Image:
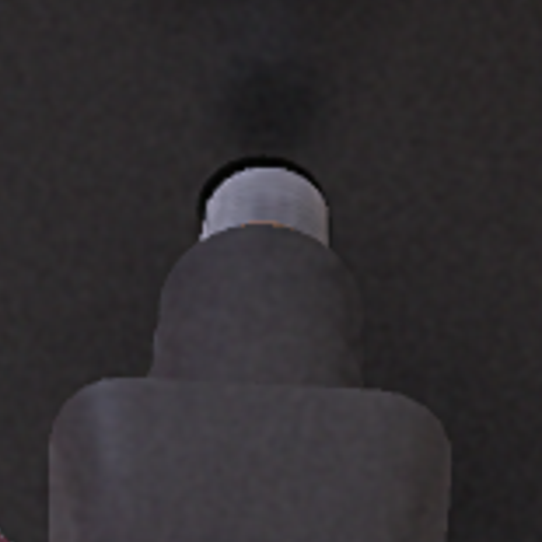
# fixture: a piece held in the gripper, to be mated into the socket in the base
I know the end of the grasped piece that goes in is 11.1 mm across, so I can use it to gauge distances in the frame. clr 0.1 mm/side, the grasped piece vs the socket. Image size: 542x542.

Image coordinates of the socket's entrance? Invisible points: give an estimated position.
(261, 212)
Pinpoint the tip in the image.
(266, 223)
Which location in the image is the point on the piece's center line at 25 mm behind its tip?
(258, 345)
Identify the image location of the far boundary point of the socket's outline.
(260, 265)
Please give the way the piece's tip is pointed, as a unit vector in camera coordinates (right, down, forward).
[0.08, -0.39, 0.92]
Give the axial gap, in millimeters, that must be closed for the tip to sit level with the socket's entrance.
11.0 mm
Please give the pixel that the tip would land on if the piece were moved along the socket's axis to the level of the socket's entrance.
(268, 166)
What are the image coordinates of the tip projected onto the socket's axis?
(260, 271)
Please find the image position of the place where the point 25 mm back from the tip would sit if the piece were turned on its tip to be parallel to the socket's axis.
(263, 376)
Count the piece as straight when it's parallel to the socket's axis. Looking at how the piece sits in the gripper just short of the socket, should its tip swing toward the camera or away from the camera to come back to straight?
Its tip should swing 6° toward the camera.
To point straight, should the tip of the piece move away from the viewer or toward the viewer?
toward
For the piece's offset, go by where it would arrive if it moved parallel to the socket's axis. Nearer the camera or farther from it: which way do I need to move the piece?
Farther from it.
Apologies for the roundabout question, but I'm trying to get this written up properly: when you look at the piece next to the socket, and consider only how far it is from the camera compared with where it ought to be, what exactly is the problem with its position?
It's too close to the camera
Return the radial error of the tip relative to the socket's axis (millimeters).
4.9
